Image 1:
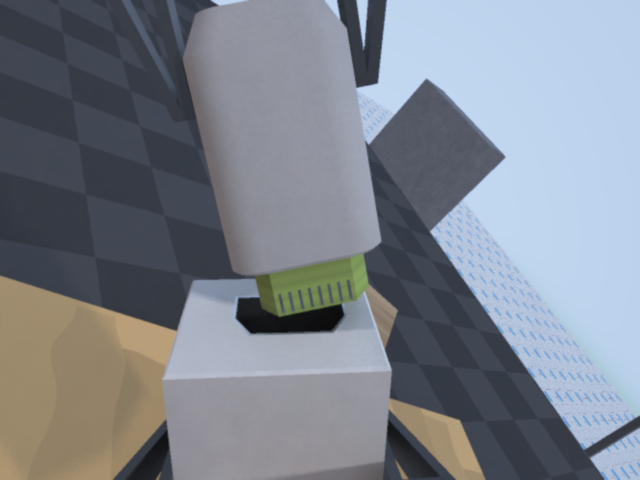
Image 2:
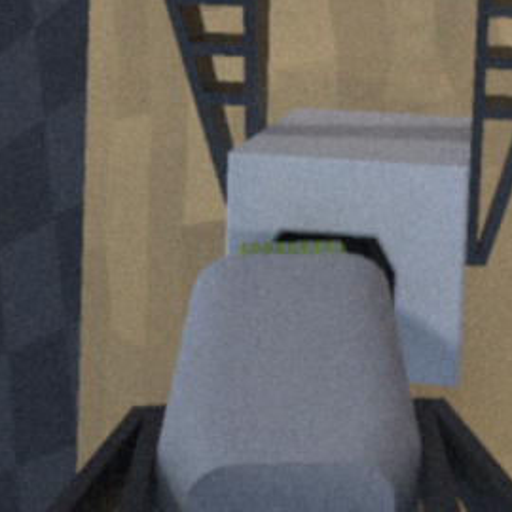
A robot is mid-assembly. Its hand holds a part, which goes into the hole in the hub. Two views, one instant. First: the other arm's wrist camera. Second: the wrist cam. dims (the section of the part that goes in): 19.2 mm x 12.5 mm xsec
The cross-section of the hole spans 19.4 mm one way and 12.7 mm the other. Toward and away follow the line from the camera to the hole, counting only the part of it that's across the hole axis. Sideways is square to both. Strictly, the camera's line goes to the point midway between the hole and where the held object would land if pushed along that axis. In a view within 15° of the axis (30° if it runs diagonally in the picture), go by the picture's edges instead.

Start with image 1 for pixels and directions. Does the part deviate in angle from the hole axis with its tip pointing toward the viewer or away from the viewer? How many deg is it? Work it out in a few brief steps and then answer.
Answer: If it were straight, the part would be seen about 61° from end-on
It's seen about 70° from end-on
Its tail end leans 70 - 61 = 9° away from the viewer, so its tip points toward the viewer
=> 9° toward

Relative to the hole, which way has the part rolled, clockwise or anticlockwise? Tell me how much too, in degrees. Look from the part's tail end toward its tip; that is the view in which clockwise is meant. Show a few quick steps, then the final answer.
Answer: Across its tip, its midline runs from [262, 307] to [367, 285]
Matched to the hole, that would run from [262, 306] to [368, 285]
So it's rolled about 1° anticlockwise
=> 1° anticlockwise

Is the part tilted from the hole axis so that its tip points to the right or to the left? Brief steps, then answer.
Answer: Tip at [315, 296]
30 mm back along its center line: [281, 127]
If it were straight, that would be at [318, 127]
The difference has a component of 36.4 px to the left
At about 6.23 px/mm, that's 36.4 / 6.23 = 5.8 mm
Its tail end leans asin(5.8 / 30) = 11° that way, so its tip points to the right
=> Right

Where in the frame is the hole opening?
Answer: [290, 313]

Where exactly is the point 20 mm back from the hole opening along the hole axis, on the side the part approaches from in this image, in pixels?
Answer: [289, 208]

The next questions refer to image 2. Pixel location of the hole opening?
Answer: [327, 277]

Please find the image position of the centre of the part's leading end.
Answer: [291, 283]

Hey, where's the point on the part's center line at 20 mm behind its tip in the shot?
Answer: [291, 358]

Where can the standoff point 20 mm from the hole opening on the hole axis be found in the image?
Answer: [302, 325]

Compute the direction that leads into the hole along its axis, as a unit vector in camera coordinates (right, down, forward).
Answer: [0.10, -0.06, 0.99]

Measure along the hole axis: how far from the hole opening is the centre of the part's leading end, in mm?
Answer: 3.3 mm

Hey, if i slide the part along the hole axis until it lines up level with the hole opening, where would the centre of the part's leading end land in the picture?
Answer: [295, 276]

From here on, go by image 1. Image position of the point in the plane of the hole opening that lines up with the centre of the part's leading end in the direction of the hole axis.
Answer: [315, 312]

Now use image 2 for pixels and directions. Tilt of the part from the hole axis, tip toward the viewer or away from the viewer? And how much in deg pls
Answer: 3° toward
